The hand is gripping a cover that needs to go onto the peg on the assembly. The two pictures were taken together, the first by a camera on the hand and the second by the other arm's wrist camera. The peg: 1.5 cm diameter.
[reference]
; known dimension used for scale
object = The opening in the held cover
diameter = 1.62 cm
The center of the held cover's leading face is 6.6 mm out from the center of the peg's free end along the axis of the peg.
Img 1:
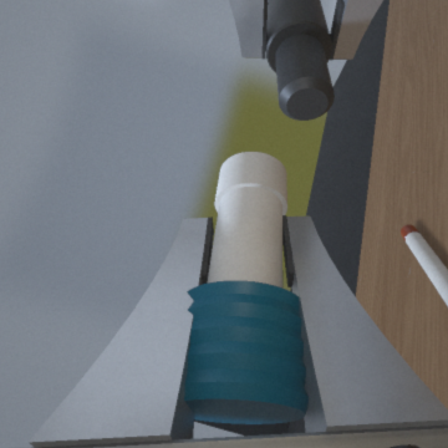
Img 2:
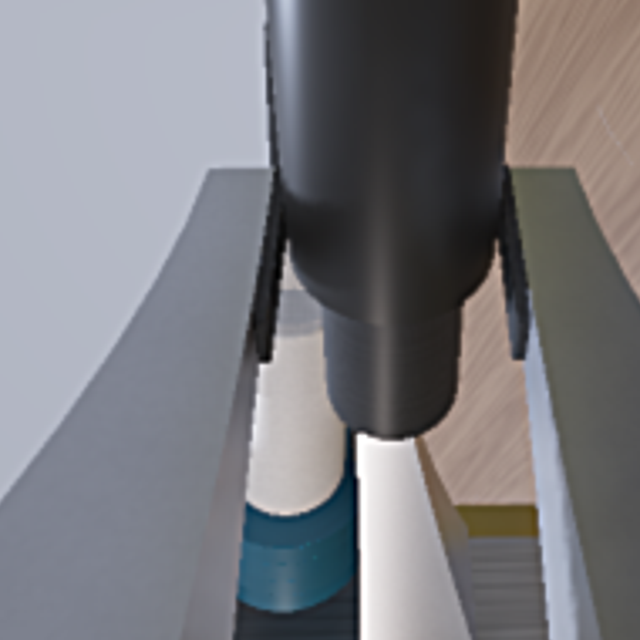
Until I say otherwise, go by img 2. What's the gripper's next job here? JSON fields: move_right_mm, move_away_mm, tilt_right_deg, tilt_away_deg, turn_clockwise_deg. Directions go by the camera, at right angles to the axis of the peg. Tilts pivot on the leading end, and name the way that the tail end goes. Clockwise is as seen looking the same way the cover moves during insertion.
{"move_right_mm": 11.9, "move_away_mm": -22.9, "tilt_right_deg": 4, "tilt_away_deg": 4, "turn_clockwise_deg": 0}
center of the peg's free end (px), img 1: [307, 105]
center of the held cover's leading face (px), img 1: [253, 175]
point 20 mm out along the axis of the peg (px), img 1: [316, 162]
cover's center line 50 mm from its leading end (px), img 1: [239, 359]
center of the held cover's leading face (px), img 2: [290, 279]
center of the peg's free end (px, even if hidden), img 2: [392, 389]
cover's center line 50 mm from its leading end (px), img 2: [289, 501]
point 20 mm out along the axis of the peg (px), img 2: [392, 485]
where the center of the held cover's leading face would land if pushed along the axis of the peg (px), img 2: [287, 245]
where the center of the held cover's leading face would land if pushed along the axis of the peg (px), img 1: [253, 158]
